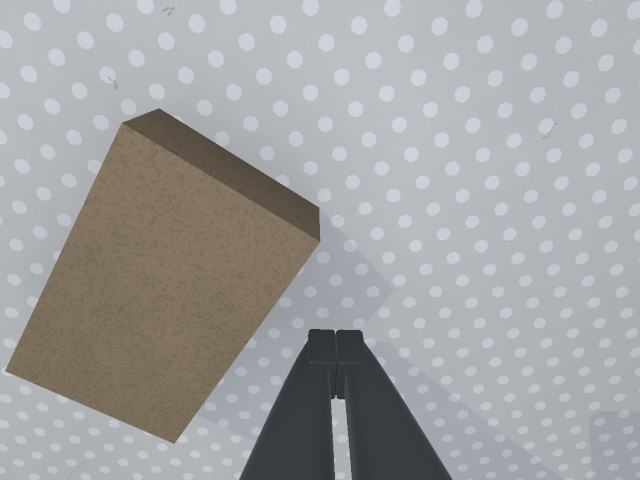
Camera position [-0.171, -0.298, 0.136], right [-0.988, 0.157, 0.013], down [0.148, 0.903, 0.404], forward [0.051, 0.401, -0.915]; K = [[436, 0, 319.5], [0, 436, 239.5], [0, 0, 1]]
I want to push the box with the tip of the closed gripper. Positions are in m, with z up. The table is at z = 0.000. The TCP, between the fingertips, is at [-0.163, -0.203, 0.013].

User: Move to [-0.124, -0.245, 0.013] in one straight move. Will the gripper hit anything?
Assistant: Yes.

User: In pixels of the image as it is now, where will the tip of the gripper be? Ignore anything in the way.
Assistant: [191, 256]
